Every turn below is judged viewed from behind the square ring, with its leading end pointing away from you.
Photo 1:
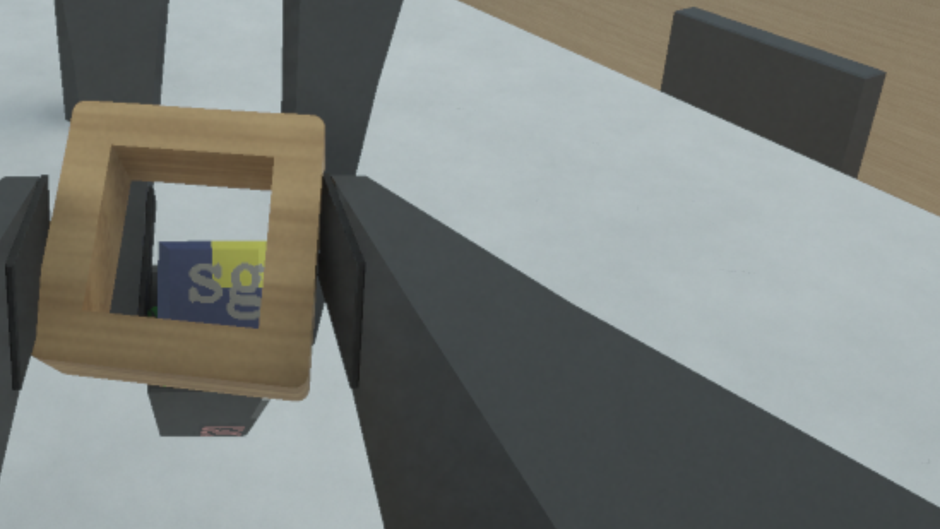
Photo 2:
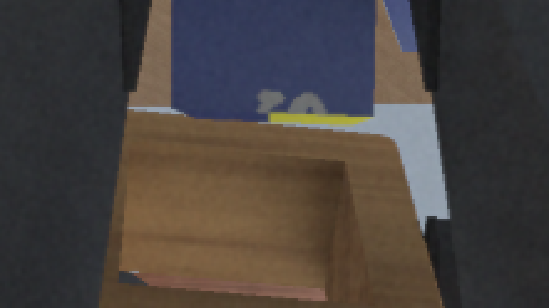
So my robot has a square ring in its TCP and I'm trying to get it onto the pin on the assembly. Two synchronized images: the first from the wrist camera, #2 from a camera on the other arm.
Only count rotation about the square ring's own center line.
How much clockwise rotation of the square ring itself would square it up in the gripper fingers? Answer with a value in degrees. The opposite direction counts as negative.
-8
